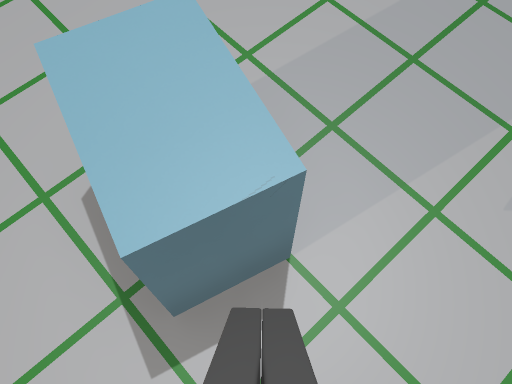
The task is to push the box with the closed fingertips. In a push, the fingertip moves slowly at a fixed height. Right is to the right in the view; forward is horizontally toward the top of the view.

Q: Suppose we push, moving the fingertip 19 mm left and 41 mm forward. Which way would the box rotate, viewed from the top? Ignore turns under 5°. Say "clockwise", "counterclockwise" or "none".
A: none

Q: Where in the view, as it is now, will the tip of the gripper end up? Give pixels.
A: (193, 188)

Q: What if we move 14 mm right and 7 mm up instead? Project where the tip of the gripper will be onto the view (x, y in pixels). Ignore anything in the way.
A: (320, 335)

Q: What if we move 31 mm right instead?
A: (390, 339)

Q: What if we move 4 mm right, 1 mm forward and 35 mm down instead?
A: (275, 353)
